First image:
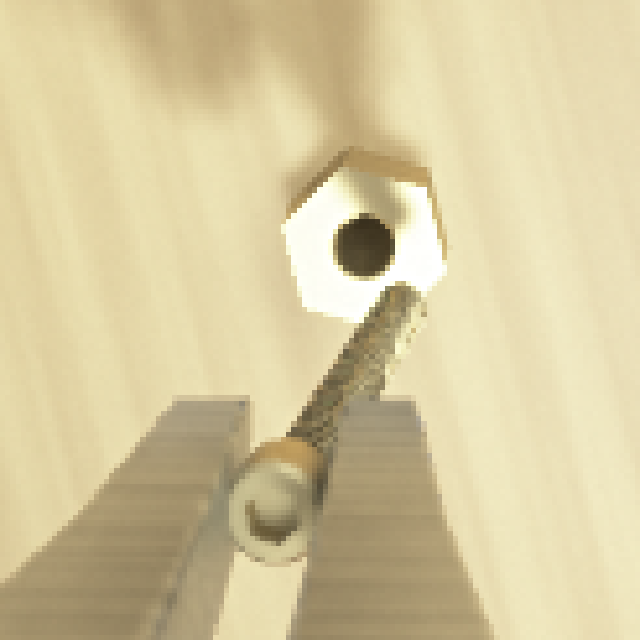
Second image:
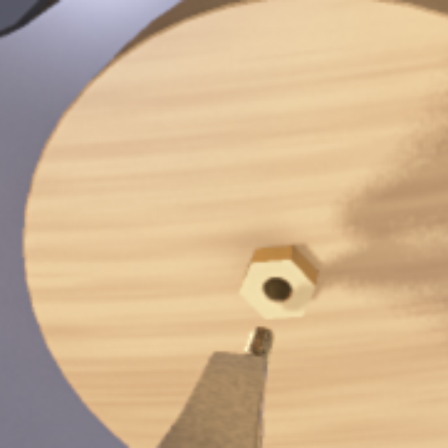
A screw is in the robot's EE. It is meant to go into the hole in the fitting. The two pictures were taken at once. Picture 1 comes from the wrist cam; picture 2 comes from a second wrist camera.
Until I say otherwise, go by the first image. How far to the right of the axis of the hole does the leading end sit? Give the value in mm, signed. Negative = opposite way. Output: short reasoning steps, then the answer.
Leading end at [402, 306], hole at [364, 248]
Gap along the axis ≈ 7.5 mm
Pushed straight in, it lands at [409, 261]
Its miss has a component of 47.2 px right
Scale that way ≈ 16.73 px/mm
Offset = 47.2 / 16.73 = 2.8 mm
Answer: 2.8
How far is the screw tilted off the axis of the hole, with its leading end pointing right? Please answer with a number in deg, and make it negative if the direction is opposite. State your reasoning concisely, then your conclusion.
Leading end at [402, 306]
20 mm back along its center line: [310, 453]
If it were straight, that would be at [378, 459]
The difference has a component of 67.9 px left
At about 21.16 px/mm, that's 67.9 / 21.16 = 3.2 mm
Its back end leans asin(3.2 / 20) = 9° that way, so its leading end points right
Answer: 9
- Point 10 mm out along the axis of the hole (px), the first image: [350, 308]
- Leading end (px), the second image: [262, 336]
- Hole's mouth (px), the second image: [277, 290]
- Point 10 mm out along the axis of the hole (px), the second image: [267, 329]
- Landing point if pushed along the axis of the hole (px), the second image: [270, 306]
